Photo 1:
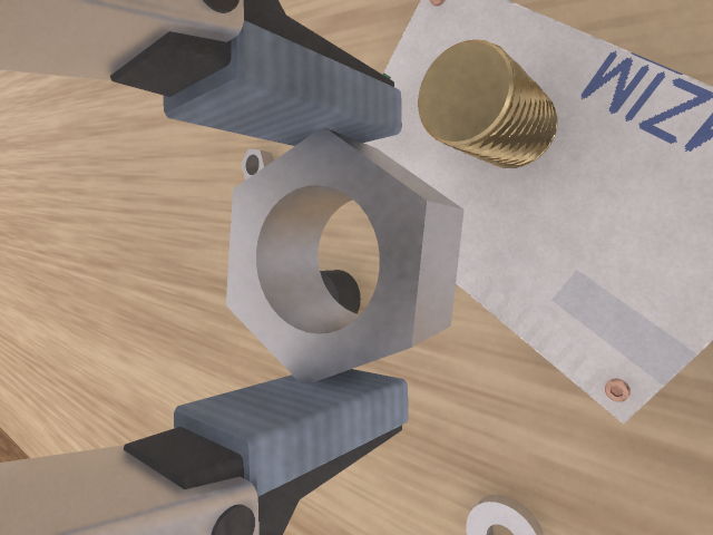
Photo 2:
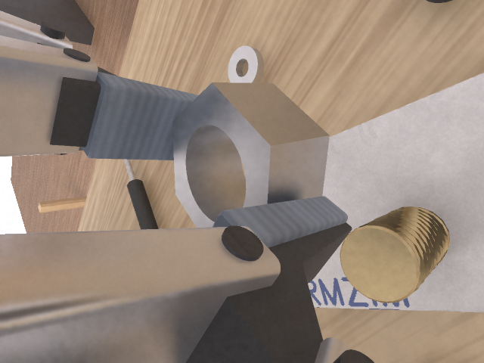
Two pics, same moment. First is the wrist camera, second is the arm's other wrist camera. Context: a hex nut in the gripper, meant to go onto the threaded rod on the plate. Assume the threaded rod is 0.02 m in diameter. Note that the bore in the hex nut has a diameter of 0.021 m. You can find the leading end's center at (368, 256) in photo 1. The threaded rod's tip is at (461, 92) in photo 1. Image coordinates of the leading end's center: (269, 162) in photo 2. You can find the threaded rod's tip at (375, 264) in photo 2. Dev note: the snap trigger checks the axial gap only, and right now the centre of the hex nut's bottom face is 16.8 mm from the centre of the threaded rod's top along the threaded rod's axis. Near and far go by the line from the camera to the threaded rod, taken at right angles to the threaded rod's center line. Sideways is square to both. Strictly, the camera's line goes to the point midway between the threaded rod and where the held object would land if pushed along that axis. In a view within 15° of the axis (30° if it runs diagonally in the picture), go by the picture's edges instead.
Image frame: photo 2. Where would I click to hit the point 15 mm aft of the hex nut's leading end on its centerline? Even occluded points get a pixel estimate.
(220, 174)
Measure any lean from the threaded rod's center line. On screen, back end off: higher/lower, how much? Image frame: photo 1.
Higher, 2°
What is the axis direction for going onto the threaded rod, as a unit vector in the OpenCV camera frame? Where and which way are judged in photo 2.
[0.70, -0.09, 0.71]
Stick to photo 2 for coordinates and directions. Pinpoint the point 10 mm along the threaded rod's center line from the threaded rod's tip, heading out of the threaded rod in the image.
(358, 277)
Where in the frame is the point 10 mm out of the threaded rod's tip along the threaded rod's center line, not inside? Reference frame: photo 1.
(436, 76)
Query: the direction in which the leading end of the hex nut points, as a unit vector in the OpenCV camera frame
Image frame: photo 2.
[0.75, -0.20, 0.63]
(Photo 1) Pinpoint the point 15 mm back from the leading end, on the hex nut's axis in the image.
(320, 259)
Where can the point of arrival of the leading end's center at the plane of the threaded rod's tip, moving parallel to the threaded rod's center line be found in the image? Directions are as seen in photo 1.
(415, 255)
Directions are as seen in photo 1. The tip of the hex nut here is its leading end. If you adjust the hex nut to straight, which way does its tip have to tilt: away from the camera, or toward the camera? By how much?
Toward the camera, 8 degrees
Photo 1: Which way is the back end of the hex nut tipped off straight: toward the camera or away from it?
The back end is tipped toward the camera.
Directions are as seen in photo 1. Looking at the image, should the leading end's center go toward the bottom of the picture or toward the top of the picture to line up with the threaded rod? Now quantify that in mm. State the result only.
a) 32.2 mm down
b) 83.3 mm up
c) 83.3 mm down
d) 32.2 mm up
d
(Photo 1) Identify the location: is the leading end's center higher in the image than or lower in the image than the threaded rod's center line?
Lower
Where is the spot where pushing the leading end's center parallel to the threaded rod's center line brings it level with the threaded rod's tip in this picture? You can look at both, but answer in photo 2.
(306, 160)
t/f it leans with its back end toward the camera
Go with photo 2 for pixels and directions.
false
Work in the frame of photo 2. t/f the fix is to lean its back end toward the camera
true
